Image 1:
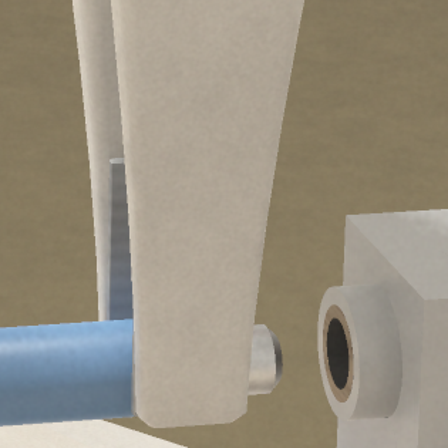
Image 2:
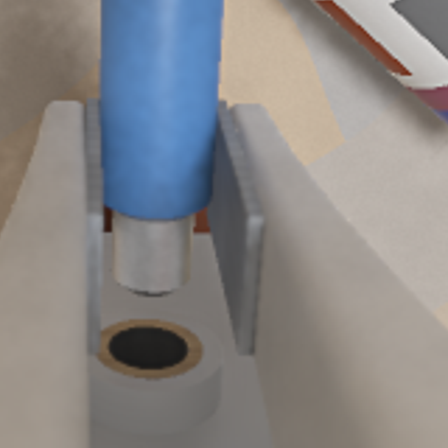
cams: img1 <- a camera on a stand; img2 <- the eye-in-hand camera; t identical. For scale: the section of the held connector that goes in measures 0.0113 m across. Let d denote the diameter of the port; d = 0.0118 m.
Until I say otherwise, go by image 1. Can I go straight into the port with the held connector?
Yes. It's lined up and straight, so guide it straight in.
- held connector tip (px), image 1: [275, 358]
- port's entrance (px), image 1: [338, 353]
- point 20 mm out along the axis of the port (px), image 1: [220, 361]
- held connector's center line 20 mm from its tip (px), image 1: [157, 366]
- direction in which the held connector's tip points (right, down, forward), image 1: [0.99, -0.04, 0.16]
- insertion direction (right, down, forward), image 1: [0.99, -0.04, 0.16]
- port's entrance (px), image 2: [148, 347]
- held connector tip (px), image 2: [150, 282]
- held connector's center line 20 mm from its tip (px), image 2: [156, 153]
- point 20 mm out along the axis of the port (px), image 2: [153, 224]
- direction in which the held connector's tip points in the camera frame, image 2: [-0.02, 0.93, 0.38]
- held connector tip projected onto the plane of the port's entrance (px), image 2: [147, 347]
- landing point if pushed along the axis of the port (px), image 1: [338, 353]
